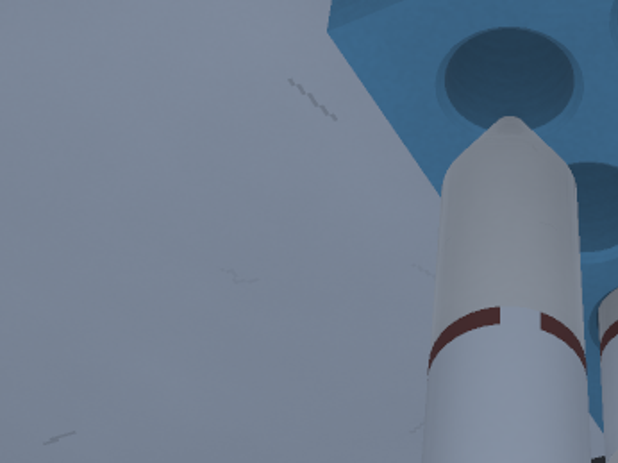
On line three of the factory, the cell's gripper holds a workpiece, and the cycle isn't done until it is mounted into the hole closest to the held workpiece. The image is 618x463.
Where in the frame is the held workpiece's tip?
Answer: x=509, y=129
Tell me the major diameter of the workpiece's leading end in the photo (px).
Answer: 32 px
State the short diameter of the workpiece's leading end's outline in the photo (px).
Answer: 27 px
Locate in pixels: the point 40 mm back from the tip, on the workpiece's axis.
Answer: x=507, y=386
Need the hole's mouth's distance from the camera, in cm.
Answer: 16.5 cm
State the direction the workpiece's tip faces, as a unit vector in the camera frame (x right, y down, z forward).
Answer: [0.00, -0.60, 0.80]
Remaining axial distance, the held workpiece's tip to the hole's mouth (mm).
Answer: 5.8 mm
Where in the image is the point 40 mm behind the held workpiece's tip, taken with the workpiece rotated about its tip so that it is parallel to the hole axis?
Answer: x=507, y=426
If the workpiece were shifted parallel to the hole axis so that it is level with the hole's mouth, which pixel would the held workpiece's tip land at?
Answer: x=510, y=95
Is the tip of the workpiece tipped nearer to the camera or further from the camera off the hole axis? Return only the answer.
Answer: Further
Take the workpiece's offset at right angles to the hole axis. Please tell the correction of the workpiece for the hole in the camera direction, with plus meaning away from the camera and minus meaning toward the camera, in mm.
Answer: -1.0 mm
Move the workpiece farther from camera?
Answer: No
